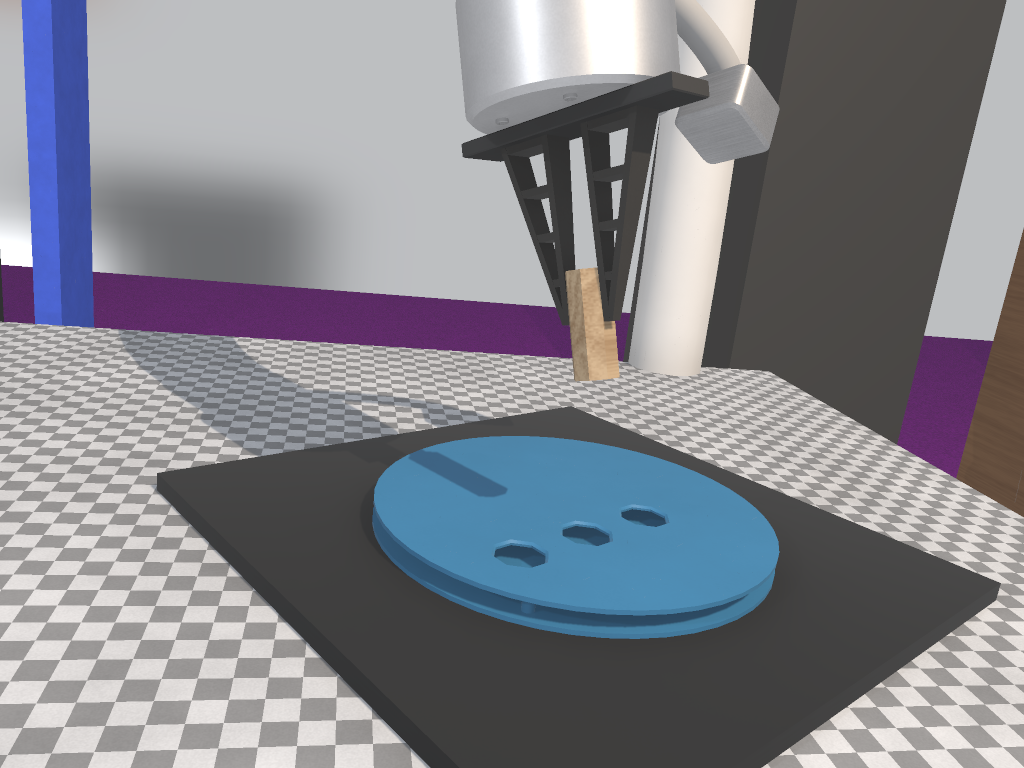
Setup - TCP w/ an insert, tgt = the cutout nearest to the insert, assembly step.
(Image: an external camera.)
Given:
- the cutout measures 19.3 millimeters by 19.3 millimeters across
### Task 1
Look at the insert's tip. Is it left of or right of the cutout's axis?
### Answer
left
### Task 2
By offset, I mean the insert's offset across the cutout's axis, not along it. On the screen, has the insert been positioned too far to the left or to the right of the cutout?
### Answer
It has been positioned too far to the left.
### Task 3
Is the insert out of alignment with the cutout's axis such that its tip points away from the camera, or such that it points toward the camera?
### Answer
toward
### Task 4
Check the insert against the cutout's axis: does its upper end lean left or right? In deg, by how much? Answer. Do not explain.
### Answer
left, 13°
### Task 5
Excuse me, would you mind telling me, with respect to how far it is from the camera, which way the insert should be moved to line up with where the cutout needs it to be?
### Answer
Farther from the camera
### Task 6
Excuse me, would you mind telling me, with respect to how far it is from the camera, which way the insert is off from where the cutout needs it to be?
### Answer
Too near the camera
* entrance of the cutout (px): (586, 532)
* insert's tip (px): (596, 378)
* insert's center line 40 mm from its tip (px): (587, 274)
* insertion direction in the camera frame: [-0.11, 0.96, 0.27]
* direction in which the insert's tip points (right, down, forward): [0.09, 0.99, 0.06]
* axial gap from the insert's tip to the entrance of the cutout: 65.5 mm
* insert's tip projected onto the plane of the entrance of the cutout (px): (574, 534)
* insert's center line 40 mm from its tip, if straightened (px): (611, 275)
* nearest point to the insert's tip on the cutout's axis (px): (609, 378)
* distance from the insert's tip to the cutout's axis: 5.8 mm
